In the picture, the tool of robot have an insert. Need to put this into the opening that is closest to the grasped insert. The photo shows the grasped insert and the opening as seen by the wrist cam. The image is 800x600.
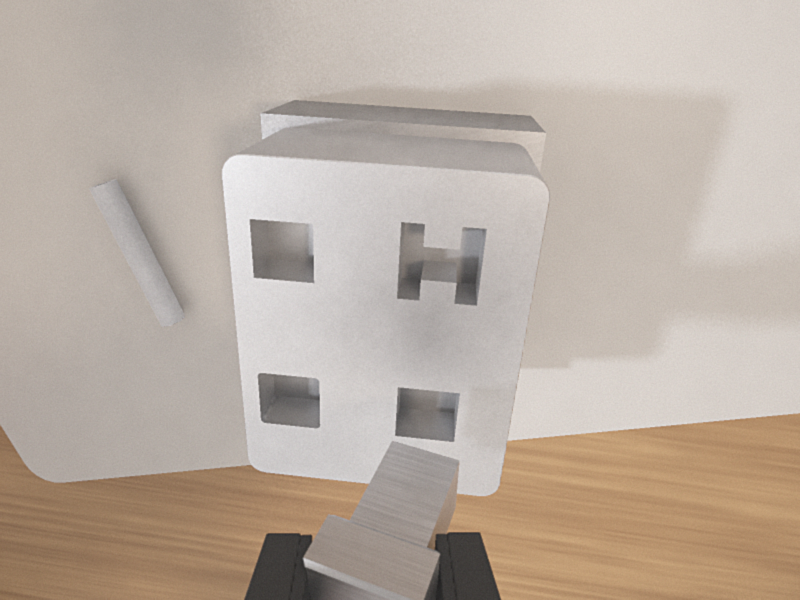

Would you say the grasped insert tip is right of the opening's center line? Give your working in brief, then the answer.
Tip at x=425, y=472, opening at x=426, y=415
Gap along the axis ≈ 23.8 mm
Pushed straight in, it lands at x=429, y=415
Its miss has a component of 2.9 px right
Scale that way ≈ 3.37 px/mm
Offset = 2.9 / 3.37 = 0.9 mm
=> Yes
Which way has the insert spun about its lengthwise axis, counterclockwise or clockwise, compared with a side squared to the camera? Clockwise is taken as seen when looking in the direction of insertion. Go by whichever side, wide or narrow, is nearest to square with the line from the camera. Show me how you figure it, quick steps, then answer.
Across its tip, its midline runs from x=395, y=463 to x=456, y=482
Square to the camera, that would run from x=395, y=458 to x=454, y=487
So it's rolled about 14° counterclockwise
=> Counterclockwise
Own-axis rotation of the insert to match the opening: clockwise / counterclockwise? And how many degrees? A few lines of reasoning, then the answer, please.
Across its tip, its midline runs from x=395, y=463 to x=456, y=482
Matched to the opening, that would run from x=395, y=463 to x=456, y=483
So it's rolled about 1° counterclockwise
=> 1 deg clockwise
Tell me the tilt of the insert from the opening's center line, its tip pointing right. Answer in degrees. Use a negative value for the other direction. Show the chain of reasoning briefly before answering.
Tip at x=425, y=472
30 mm back along its center line: x=379, y=577
If it were straight, that would be at x=417, y=575
The difference has a component of 37.7 px left
At about 4.71 px/mm, that's 37.7 / 4.71 = 8.0 mm
Its rear end leans asin(8.0 / 30) = 15° that way, so its tip points right
=> 15
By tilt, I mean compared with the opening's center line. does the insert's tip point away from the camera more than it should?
no
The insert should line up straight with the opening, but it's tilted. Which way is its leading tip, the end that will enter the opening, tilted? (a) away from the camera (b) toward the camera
b
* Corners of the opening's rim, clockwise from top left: x=397, y=387, x=460, y=393, x=454, y=442, x=394, y=436
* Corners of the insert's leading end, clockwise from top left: x=394, y=441, x=457, y=459, x=454, y=503, x=395, y=484
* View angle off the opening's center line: 38 deg
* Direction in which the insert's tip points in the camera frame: [0.36, -0.50, 0.79]
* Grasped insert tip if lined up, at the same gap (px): x=421, y=472
